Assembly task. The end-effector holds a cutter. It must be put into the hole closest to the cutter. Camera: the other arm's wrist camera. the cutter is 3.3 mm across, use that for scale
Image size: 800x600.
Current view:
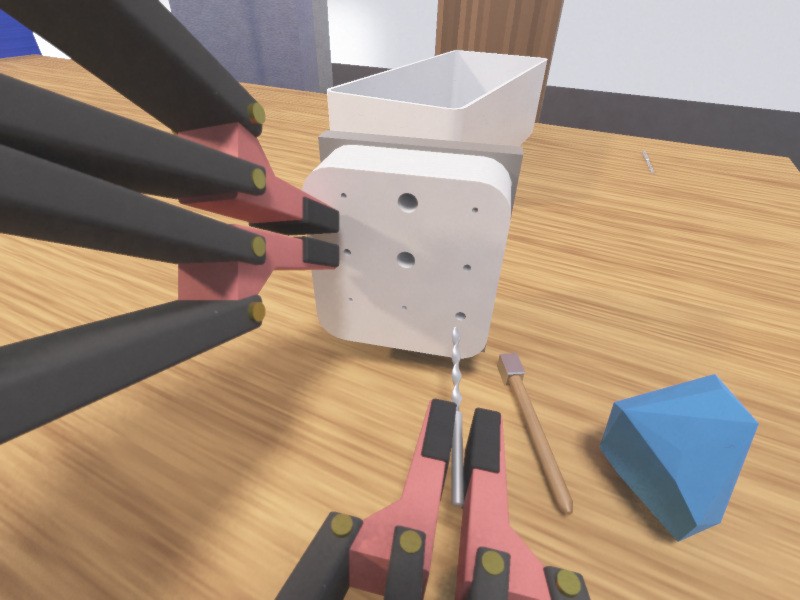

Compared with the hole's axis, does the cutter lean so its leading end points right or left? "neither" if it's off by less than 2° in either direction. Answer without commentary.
left

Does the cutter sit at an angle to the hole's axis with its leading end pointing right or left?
left

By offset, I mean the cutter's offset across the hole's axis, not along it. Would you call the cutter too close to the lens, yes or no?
No

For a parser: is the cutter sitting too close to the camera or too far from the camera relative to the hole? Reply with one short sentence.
It is too far from the camera.

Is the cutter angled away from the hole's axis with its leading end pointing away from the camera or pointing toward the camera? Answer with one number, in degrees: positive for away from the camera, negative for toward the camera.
-9

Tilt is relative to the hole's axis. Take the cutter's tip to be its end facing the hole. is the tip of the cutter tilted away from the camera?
no
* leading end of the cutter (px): (456, 329)
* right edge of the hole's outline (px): (465, 317)
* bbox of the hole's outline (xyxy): [455, 312, 465, 320]
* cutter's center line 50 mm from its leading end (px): (457, 466)
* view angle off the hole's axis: 39°
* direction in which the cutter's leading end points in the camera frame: [0.08, -0.73, 0.68]
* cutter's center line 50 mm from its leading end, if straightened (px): (436, 448)
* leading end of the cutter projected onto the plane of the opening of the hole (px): (457, 320)
